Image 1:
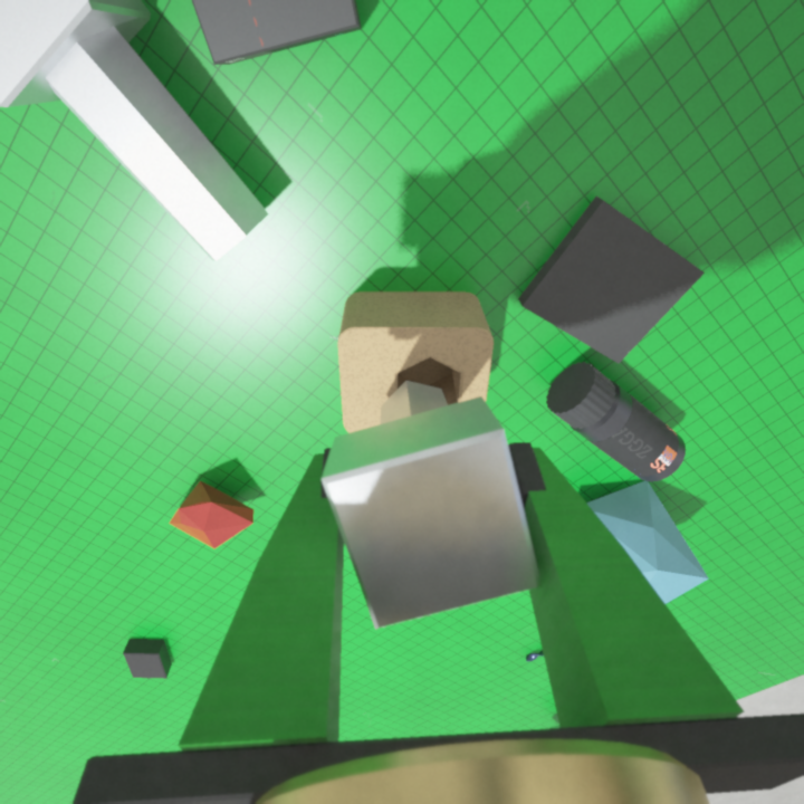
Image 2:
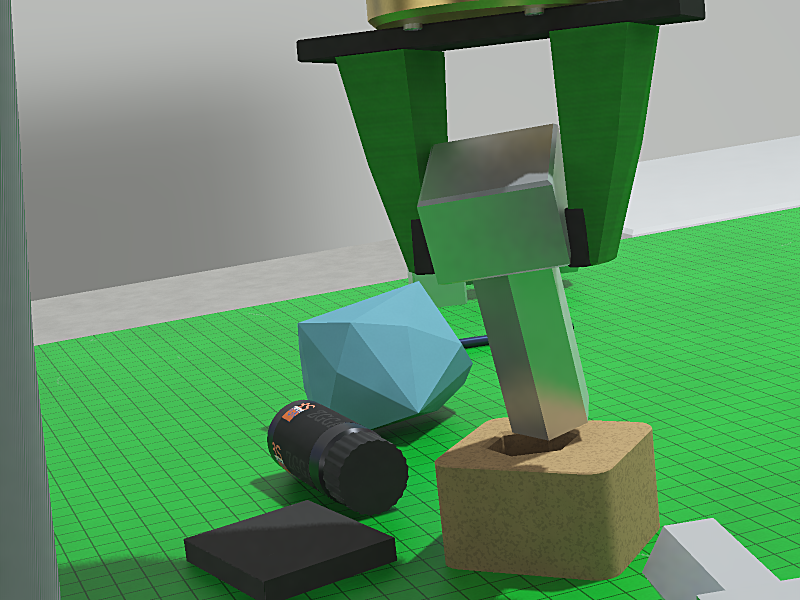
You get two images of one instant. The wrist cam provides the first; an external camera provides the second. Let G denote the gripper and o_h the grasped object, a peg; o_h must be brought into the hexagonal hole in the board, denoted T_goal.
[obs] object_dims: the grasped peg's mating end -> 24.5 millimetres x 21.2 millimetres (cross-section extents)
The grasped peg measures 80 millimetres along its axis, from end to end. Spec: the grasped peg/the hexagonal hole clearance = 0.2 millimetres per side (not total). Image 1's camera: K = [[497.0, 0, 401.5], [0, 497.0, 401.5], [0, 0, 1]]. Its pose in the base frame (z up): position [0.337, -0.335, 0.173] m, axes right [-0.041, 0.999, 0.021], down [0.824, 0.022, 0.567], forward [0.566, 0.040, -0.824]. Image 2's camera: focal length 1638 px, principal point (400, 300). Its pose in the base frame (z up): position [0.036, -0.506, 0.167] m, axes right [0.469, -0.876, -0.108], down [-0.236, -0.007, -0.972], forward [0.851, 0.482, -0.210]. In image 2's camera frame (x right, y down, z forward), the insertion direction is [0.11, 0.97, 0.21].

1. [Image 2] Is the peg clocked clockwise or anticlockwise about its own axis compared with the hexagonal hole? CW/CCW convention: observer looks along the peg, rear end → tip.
Anticlockwise
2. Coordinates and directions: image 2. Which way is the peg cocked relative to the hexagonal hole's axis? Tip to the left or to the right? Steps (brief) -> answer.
Tip at (550, 414)
50 mm back along its center line: (512, 261)
If it were straight, that would be at (534, 238)
The difference has a component of 23.6 px to the left
At about 3.75 px/mm, that's 23.6 / 3.75 = 6.3 mm
Its rear end leans asin(6.3 / 50) = 7° that way, so its tip points to the right
=> Right
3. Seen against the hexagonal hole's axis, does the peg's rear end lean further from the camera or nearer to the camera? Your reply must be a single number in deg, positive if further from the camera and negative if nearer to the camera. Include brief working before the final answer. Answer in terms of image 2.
If it were straight, the peg would be seen about 73° from end-on
It's seen about 56° from end-on
Its rear end leans 73 - 56 = 17° nearer to the camera, so its tip points further from the camera
=> -17
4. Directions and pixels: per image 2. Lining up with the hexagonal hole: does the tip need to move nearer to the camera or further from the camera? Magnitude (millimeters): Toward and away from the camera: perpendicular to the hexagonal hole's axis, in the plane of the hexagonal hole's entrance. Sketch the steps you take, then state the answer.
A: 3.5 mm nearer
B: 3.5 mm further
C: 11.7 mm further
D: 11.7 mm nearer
Image 2: tip at (550, 414), hexagonal hole at (530, 440)
Image 1: tip at (415, 413), hexagonal hole at (428, 390)
Let g be the gap along the axis, d the offset away from image 2's camera, and s the offset to the right in image 2
s ≈ 6.4 mm
In image 2 it looks 6.7 mm out along the axis: 0.95 g + 0.3 d = 6.7
In image 1 it looks 7.5 mm out along the axis: 0.55 g + 0.81 d + 0.22 s = 7.5
Solving: g = 6.0 mm, d = 3.5 mm
=> A
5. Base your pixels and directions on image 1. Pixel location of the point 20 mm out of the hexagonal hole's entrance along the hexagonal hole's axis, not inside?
(432, 425)
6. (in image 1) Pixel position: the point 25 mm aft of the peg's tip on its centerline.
(420, 438)
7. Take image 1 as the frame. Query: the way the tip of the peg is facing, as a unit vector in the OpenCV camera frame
[-0.02, -0.27, 0.96]
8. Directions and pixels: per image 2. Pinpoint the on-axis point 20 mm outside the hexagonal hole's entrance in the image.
(523, 371)
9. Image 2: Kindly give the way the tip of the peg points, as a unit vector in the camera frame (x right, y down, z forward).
[0.24, 0.84, 0.48]
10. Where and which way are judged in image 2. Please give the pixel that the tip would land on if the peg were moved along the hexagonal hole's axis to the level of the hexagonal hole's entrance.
(552, 434)
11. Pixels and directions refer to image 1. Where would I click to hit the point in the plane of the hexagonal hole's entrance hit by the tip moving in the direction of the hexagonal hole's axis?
(415, 404)
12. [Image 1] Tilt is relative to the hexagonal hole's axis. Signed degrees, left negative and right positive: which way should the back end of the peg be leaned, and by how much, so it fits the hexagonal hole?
-2°
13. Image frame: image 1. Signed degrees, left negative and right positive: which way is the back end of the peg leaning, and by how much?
+2°
